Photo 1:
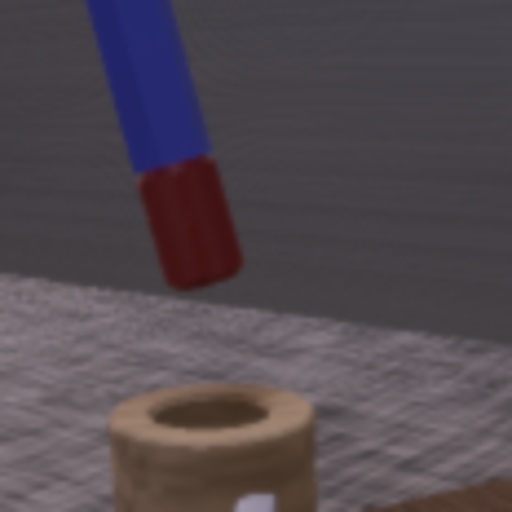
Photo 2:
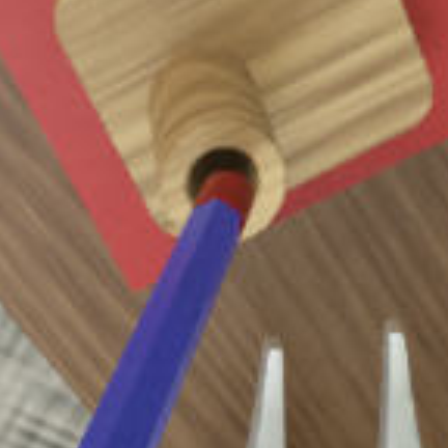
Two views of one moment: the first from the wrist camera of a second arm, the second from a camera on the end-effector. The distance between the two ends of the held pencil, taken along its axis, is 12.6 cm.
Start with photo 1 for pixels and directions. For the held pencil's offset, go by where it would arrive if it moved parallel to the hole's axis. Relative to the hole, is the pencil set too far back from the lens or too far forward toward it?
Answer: Too far back from the lens, 3 mm.
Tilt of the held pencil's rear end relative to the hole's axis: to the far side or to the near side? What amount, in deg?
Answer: 3° to the far side
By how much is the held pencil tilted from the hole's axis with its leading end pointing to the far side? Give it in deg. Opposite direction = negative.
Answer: -3
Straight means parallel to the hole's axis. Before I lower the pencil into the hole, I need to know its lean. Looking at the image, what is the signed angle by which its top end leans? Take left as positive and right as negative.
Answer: 14°
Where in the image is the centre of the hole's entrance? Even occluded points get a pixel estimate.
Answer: (211, 410)
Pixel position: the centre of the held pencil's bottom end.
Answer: (208, 282)
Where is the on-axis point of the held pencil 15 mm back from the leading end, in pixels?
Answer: (166, 139)
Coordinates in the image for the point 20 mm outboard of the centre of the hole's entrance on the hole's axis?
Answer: (203, 212)
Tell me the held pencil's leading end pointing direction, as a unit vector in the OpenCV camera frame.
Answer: [0.26, 0.95, 0.17]
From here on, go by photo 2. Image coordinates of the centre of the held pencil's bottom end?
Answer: (228, 194)
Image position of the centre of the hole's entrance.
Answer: (223, 184)
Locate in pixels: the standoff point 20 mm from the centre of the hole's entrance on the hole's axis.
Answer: (235, 231)
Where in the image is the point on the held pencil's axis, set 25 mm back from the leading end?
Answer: (201, 258)
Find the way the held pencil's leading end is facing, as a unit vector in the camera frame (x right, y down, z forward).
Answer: [0.20, -0.58, 0.79]
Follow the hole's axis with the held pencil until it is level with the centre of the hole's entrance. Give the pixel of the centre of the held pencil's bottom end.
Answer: (221, 166)
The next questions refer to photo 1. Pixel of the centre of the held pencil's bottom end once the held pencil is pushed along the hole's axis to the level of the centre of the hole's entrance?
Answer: (212, 401)
